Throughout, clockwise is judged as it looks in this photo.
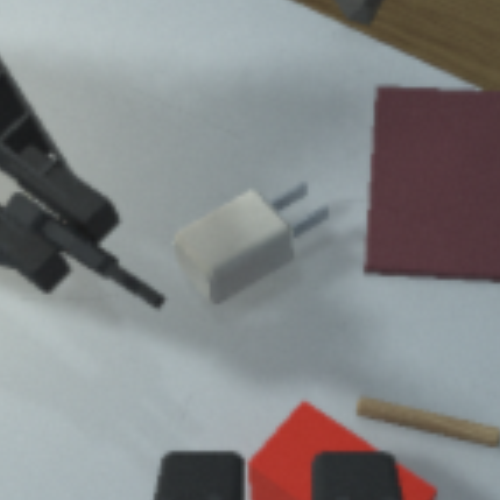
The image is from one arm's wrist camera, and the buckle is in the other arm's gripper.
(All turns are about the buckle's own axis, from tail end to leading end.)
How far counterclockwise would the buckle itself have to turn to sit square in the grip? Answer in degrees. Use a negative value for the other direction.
-16
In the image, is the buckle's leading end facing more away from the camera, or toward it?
toward
